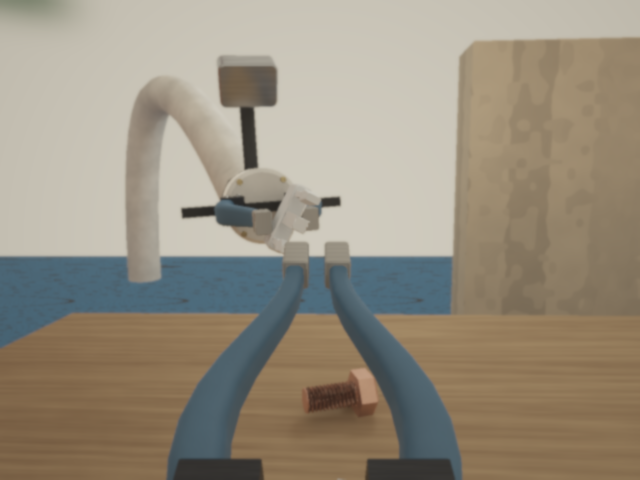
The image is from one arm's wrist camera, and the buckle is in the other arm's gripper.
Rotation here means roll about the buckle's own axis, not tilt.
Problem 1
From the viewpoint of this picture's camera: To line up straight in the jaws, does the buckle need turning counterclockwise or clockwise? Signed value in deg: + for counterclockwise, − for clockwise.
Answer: 30

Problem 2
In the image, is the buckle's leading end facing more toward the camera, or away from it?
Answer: toward

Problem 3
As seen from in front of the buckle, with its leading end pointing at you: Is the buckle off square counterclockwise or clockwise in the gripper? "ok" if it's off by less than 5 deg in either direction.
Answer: clockwise

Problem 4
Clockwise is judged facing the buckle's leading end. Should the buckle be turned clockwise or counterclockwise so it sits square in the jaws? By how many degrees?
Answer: 30 deg counterclockwise
